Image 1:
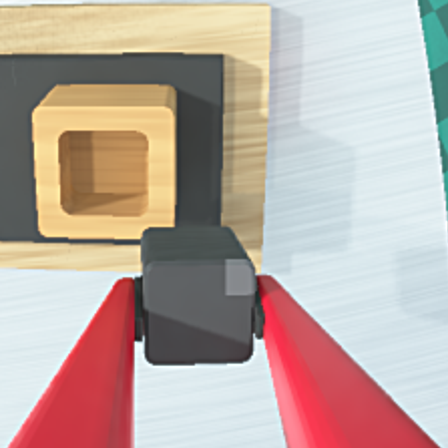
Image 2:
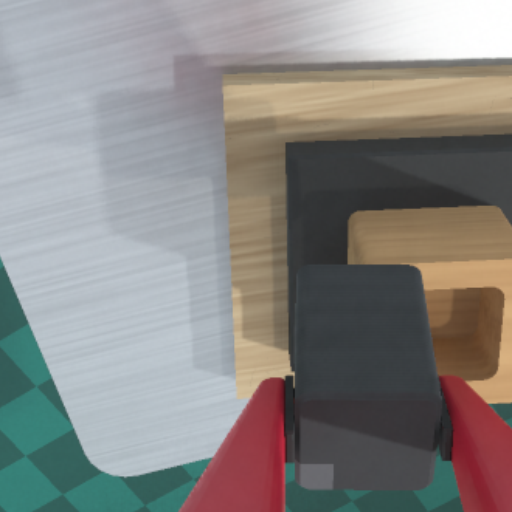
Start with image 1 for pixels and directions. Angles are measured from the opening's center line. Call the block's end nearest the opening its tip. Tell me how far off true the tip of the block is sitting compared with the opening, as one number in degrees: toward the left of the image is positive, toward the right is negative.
3°

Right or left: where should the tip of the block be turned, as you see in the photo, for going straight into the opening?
right

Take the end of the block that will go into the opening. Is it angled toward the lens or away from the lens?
Away from the lens

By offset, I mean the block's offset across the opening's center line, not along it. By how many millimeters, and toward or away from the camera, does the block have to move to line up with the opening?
12.8 mm toward the camera.

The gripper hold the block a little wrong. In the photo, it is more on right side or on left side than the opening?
Right side

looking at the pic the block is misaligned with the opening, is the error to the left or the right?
to the right

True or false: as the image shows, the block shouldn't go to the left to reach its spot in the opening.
False
